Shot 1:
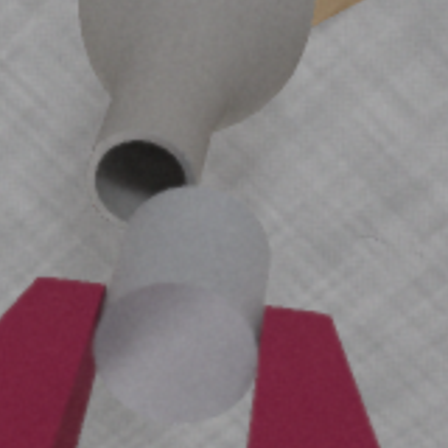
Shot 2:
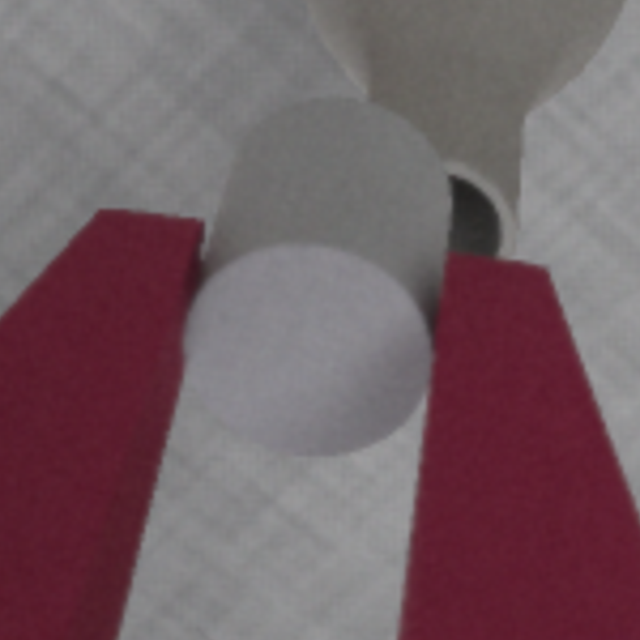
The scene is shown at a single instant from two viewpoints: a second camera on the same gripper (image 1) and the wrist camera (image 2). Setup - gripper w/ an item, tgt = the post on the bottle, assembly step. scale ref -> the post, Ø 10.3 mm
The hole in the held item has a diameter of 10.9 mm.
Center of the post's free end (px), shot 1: (140, 183)
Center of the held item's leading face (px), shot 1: (196, 253)
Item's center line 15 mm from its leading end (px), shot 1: (179, 337)
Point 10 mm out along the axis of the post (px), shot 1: (125, 233)
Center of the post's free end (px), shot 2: (434, 232)
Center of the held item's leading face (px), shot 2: (339, 197)
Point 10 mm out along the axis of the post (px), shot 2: (425, 316)
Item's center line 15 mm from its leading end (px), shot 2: (313, 327)
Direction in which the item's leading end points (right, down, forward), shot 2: [0.05, -0.58, 0.81]
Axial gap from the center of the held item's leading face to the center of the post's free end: 4.3 mm
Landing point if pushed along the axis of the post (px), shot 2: (345, 163)
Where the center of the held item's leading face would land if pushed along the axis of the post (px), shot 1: (201, 231)

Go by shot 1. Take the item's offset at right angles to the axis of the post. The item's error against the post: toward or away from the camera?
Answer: Away

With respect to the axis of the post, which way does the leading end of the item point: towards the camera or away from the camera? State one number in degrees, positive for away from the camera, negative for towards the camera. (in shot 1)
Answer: 0

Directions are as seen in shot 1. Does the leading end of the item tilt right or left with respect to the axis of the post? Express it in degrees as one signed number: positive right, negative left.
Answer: -1

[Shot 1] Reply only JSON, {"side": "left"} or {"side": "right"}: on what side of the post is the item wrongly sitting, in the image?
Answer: {"side": "right"}

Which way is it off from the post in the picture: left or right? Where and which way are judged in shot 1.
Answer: Right

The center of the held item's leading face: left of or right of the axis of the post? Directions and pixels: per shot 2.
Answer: Left
